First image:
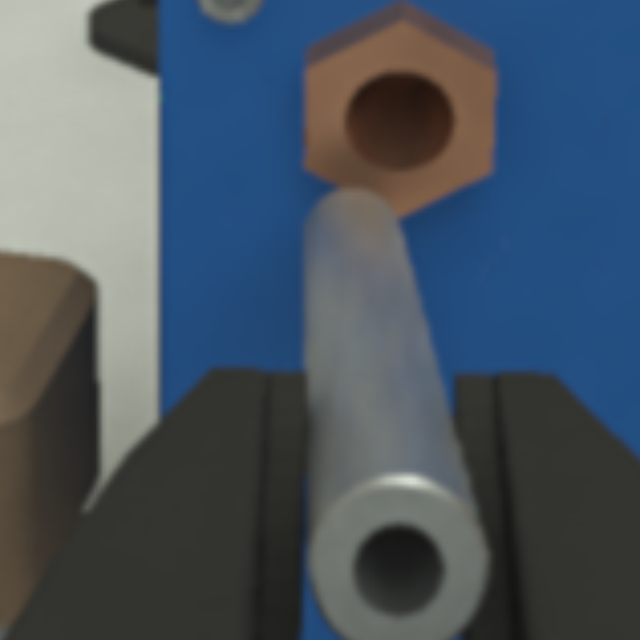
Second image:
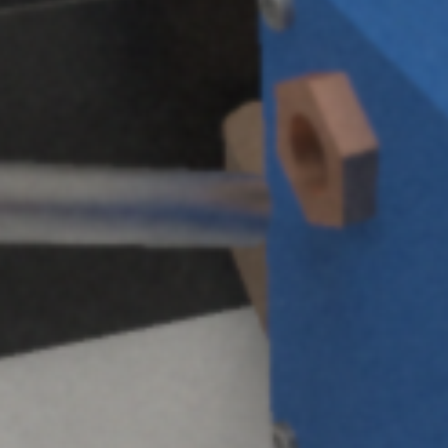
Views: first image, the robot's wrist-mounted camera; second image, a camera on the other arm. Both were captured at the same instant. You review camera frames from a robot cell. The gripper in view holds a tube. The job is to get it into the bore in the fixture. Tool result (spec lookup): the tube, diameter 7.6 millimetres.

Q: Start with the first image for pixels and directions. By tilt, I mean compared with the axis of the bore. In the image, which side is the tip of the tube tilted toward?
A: Left
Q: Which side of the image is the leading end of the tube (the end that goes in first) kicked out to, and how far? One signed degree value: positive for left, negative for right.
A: 1.5°
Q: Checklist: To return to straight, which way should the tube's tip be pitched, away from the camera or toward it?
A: The tip should be pitched 20.5° toward the camera.
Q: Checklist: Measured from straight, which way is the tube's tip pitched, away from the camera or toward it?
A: The tip is pitched 20.5° away from the camera.
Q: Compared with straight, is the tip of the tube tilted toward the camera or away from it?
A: The tip is tilted 20.5° away from the camera.
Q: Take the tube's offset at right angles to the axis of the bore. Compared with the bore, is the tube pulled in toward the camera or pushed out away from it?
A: Pushed out
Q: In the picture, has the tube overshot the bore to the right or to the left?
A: It has overshot to the left.
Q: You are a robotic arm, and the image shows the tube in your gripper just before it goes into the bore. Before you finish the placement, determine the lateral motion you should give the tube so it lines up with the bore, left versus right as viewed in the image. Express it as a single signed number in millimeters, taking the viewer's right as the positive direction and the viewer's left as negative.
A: +4 mm
